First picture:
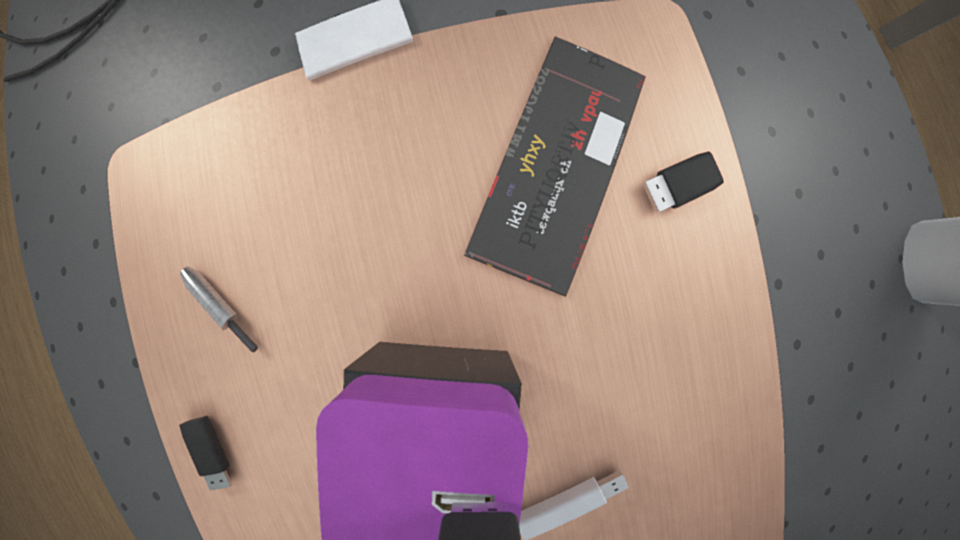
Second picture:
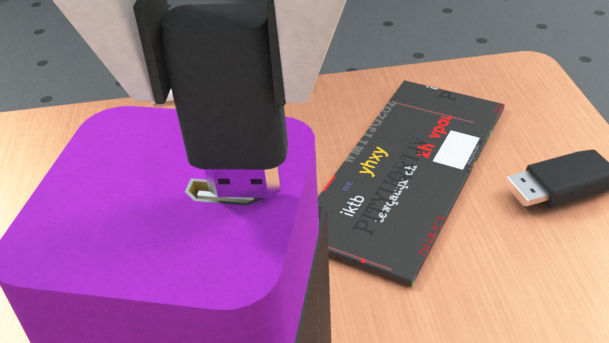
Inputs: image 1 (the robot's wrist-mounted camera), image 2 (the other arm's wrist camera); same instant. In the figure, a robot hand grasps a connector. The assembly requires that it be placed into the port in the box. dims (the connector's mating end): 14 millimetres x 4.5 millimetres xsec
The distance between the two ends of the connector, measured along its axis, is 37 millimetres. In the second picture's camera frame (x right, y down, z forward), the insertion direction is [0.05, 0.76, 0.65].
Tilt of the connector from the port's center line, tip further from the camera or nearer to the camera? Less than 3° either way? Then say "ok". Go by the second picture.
ok
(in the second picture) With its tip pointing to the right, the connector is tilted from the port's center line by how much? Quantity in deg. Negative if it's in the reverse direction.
+1
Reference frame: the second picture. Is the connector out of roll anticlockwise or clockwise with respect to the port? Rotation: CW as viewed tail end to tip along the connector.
anticlockwise
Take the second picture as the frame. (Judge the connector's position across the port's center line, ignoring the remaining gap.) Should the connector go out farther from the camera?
Yes
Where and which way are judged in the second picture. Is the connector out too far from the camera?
No
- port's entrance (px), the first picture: (463, 503)
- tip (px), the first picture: (480, 509)
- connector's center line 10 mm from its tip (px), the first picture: (479, 529)
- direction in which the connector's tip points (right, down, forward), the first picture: [0.01, 0.01, 1.00]
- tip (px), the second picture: (245, 190)
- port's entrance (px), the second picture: (224, 192)
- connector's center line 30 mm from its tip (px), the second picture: (221, 54)
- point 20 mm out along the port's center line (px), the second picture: (210, 108)
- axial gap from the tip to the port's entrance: 1.5 mm
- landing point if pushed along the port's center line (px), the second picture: (245, 196)
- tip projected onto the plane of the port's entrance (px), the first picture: (480, 506)
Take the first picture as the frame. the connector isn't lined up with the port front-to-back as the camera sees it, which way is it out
back, away from the camera
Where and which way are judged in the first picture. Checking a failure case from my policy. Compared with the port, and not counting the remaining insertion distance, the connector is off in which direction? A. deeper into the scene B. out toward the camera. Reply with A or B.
A
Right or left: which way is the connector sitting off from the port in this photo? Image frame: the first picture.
right
